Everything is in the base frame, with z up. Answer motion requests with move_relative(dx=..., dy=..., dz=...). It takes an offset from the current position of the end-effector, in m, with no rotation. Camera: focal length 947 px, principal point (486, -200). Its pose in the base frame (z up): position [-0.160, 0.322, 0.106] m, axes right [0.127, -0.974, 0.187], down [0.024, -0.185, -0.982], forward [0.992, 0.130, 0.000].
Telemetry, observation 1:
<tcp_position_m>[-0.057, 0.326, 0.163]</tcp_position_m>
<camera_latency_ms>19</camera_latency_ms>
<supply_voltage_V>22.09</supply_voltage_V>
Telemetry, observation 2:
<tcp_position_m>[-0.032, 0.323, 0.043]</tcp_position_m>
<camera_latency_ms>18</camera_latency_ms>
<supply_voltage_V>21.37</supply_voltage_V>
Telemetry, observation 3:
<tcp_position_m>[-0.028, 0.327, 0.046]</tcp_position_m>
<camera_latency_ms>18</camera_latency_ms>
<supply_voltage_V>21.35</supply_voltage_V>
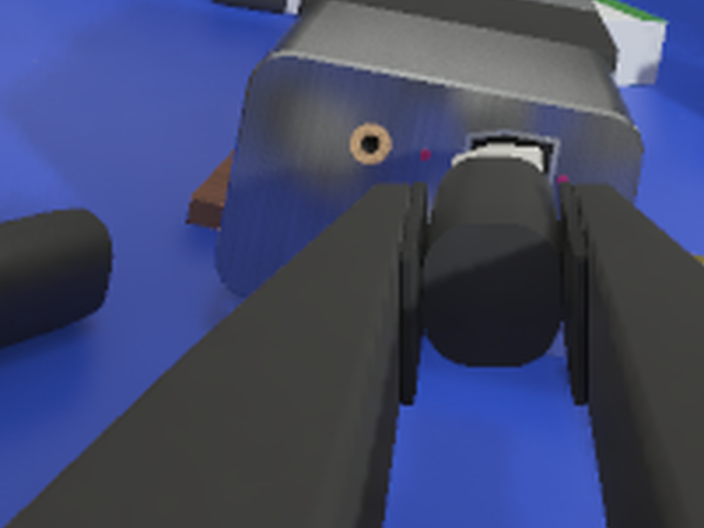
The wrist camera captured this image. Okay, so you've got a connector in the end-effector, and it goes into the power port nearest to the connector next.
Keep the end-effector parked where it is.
move_relative(dx=0.000, dy=0.000, dz=0.000)

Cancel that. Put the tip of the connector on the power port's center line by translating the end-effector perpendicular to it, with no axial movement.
move_relative(dx=0.000, dy=-0.003, dz=-0.002)
